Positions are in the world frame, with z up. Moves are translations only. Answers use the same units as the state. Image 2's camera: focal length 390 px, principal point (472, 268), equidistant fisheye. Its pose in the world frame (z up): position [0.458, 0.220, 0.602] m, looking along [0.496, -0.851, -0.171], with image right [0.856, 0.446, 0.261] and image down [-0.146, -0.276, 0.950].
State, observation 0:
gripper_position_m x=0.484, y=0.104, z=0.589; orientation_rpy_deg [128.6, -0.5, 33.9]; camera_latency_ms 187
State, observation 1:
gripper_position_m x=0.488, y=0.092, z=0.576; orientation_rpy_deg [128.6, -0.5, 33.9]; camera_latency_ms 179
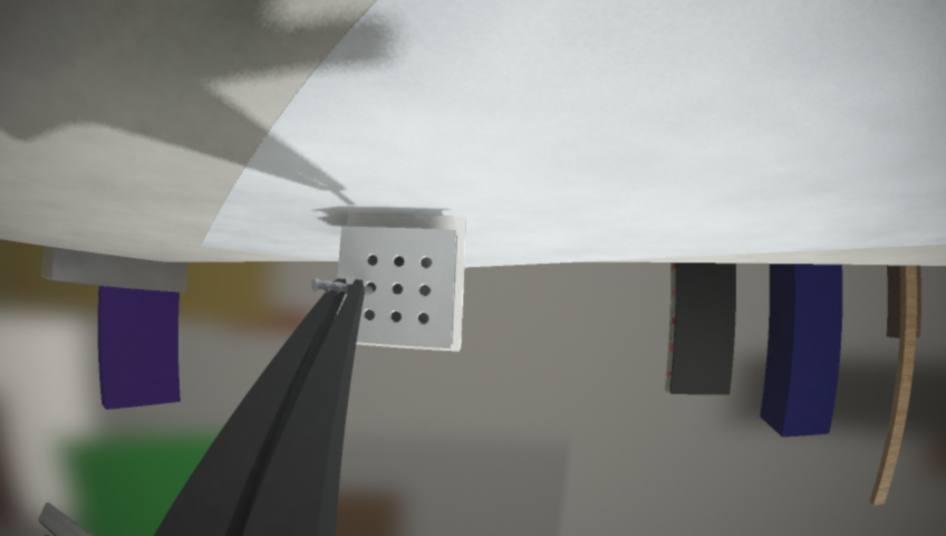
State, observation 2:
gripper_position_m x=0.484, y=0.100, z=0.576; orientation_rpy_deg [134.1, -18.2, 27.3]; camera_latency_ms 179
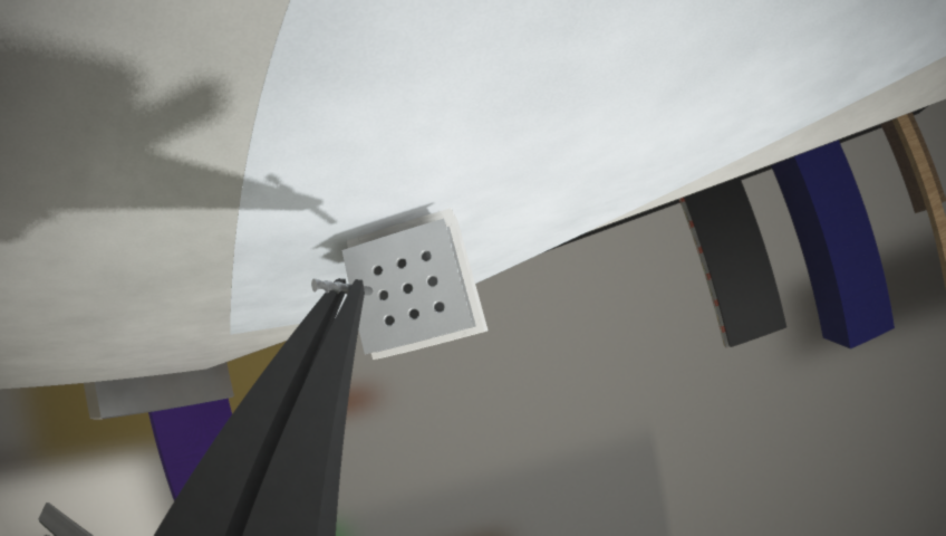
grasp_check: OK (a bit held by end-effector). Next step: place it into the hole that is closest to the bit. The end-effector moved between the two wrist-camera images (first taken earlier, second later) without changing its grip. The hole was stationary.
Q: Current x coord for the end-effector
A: 0.484

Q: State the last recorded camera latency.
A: 179 ms
